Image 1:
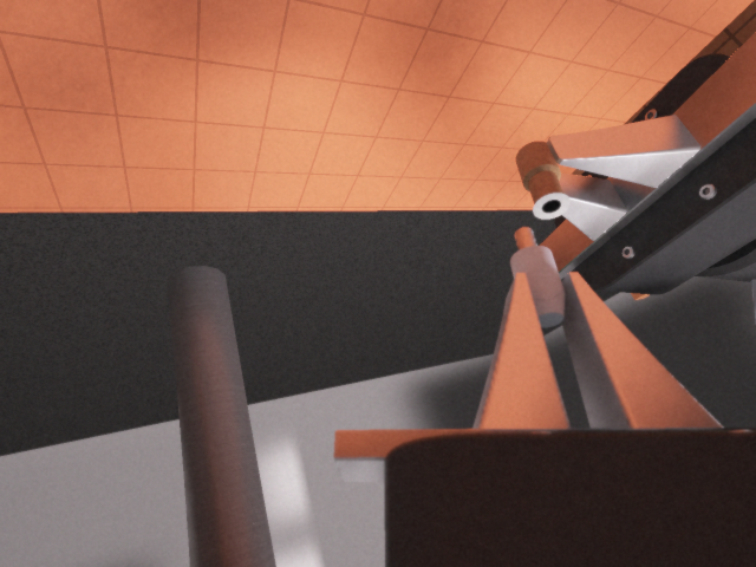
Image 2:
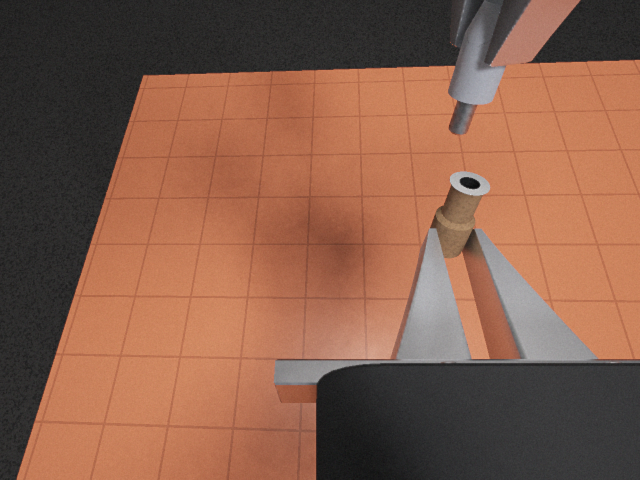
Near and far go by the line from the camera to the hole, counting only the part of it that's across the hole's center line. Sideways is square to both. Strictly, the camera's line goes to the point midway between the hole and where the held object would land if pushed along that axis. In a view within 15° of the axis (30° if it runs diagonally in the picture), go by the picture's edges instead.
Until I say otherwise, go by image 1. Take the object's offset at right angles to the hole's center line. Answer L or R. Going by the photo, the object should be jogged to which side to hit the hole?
R
